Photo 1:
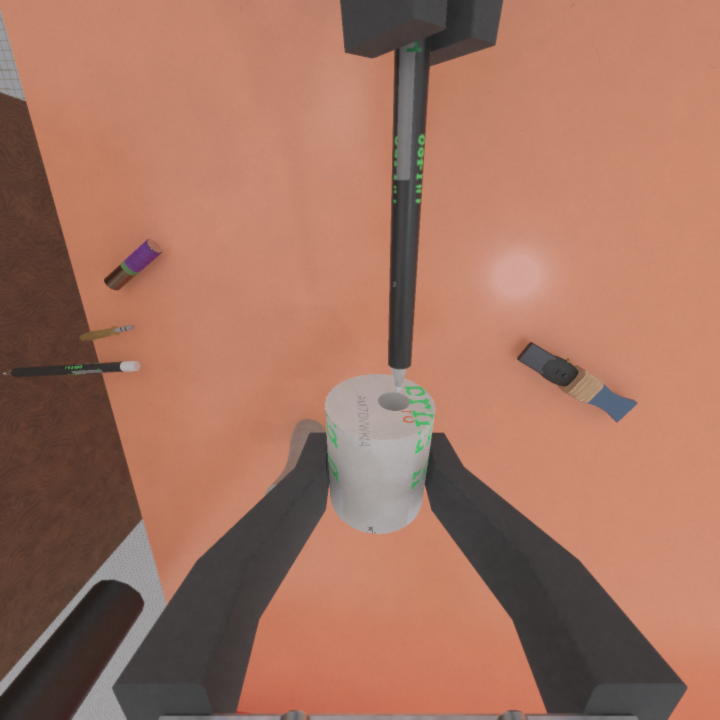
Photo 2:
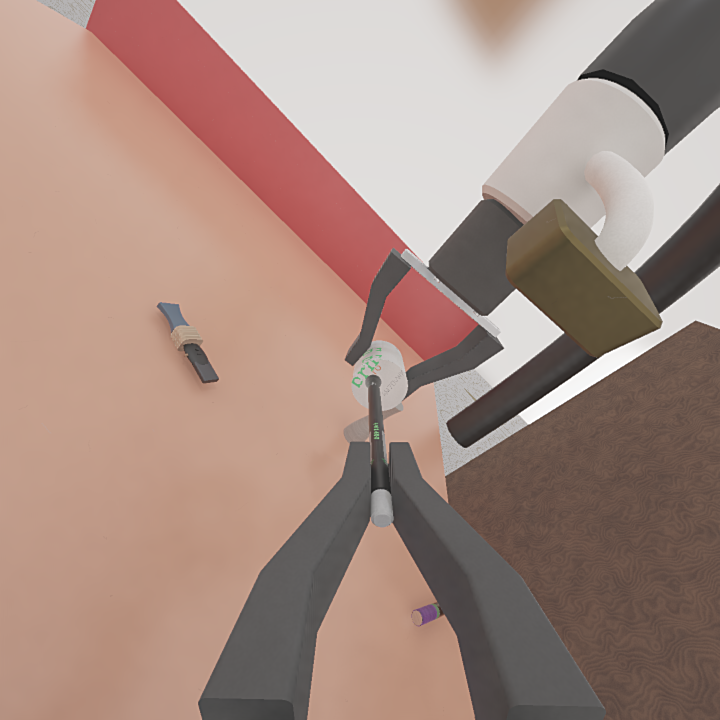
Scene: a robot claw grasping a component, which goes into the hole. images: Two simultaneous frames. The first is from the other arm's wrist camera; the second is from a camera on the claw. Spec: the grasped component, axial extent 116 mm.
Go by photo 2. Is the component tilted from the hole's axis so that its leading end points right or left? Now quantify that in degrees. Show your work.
Leading end at x=373, y=382
50 mm back along its center line: x=375, y=420
If it were straight, that would be at x=372, y=420
The difference has a component of 3.4 px right
At about 1.9 px/mm, that's 3.4 / 1.9 = 1.8 mm
Its tail end leans asin(1.8 / 50) = 2° that way, so its leading end points left
Answer: 2° left
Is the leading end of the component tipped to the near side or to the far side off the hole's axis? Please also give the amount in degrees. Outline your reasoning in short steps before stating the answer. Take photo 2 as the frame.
Leading end at x=373, y=382
50 mm back along its center line: x=375, y=420
If it were straight, that would be at x=372, y=420
The difference has a component of 0.2 px to the far side
At about 1.68 px/mm, that's 0.2 / 1.68 = 0.1 mm
Its tail end leans asin(0.1 / 50) = 0° that way
Answer: 0°
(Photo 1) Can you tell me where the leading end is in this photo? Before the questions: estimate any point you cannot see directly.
x=398, y=392
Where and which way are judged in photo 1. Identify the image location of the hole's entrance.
x=393, y=401
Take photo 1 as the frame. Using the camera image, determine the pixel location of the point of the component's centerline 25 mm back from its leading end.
x=401, y=325
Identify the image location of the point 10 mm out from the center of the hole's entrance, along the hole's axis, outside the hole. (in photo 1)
x=395, y=377
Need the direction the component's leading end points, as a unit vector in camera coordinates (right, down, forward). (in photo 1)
[0.02, 0.87, 0.50]
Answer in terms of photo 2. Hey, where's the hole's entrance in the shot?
x=373, y=382
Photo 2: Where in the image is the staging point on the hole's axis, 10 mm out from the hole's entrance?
x=372, y=388
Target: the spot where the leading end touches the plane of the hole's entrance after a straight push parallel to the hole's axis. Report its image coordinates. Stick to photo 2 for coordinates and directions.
x=373, y=379
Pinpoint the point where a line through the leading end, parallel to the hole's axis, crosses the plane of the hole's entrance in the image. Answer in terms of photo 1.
x=397, y=404
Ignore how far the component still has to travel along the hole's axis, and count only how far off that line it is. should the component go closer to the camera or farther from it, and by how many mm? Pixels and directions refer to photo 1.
farther from the camera, 1.7 mm
